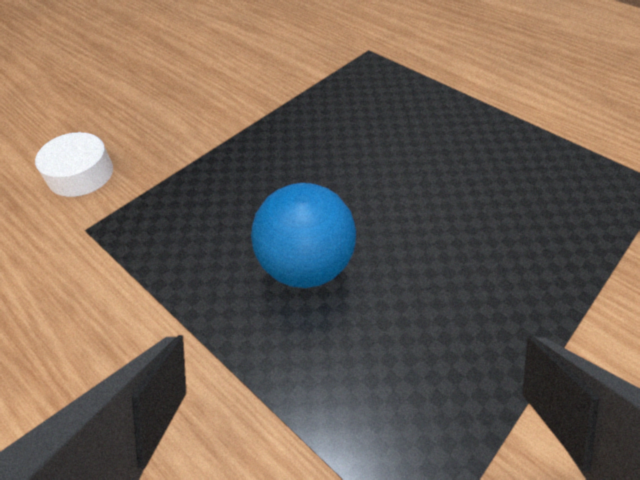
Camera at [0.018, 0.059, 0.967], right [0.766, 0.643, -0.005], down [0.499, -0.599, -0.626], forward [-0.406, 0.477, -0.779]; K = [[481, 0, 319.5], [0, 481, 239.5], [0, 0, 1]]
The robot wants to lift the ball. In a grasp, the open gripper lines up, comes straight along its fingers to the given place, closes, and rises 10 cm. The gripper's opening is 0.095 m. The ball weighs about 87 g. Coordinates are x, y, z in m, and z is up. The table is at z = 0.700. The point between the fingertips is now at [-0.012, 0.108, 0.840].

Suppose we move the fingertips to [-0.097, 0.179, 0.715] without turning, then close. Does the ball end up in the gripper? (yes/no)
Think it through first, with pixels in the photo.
Open fingertips: [228, 285] and [380, 285]
Their height above the table: 0.015 m
Way in: clear.
The fingers overlap it by 0.016 m from their tips.
They meet a corner or a slope.
That's too steep for friction to hold.
Answer: no

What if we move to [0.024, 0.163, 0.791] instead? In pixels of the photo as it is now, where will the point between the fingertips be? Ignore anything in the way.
[510, 372]

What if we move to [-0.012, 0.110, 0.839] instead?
[358, 361]

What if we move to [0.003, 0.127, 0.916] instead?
[524, 138]
